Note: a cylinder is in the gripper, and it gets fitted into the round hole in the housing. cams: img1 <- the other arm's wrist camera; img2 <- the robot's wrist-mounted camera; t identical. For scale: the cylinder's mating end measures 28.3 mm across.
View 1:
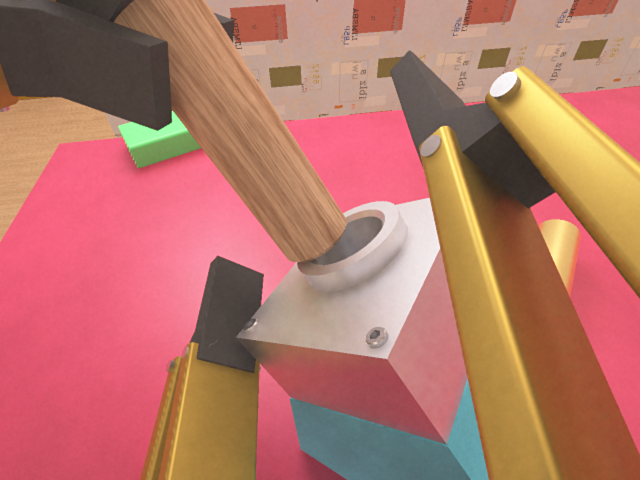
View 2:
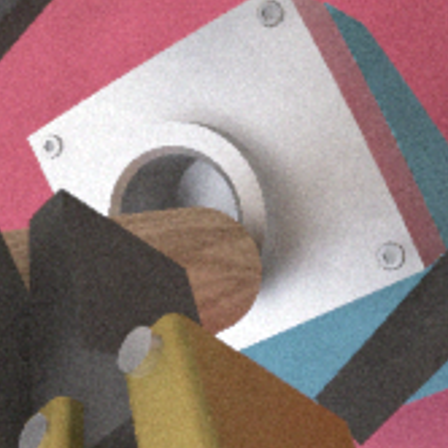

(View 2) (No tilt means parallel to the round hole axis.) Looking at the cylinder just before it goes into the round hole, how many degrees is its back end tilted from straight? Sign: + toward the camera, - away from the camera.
+1.7°

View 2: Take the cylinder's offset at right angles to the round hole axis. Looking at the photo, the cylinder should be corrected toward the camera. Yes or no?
No

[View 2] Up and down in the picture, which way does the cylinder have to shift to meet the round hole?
Up

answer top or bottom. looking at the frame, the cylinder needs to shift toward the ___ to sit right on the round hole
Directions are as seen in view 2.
top

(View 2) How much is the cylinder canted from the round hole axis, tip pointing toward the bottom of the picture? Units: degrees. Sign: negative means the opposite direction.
1.1
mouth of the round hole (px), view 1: [345, 235]
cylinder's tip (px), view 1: [318, 241]
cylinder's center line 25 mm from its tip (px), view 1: [283, 191]
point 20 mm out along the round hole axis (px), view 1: [318, 192]
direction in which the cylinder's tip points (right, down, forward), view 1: [0.52, 0.74, 0.41]
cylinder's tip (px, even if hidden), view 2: [203, 269]
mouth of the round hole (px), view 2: [173, 218]
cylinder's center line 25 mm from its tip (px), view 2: [158, 283]
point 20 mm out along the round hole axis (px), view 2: [133, 226]
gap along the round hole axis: 1 mm
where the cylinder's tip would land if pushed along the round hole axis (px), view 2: [204, 269]
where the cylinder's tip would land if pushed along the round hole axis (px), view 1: [319, 242]

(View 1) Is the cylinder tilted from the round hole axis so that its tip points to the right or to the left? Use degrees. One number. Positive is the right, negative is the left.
0.9

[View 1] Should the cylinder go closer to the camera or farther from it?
Closer

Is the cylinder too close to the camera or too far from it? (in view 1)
Too far
